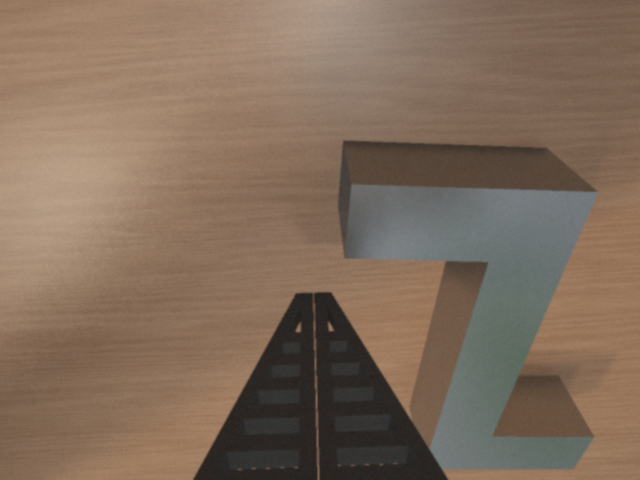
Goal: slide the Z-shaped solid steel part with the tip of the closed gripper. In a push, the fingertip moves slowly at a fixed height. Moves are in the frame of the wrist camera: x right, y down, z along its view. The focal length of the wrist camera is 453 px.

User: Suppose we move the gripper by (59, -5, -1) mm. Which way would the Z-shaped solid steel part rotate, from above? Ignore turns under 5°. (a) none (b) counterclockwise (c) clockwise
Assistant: c

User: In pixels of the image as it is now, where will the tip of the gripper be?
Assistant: (528, 281)

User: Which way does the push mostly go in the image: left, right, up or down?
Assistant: right

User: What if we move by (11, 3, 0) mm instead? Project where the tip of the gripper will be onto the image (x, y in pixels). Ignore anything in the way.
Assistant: (353, 307)

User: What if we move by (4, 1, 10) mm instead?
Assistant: (326, 297)
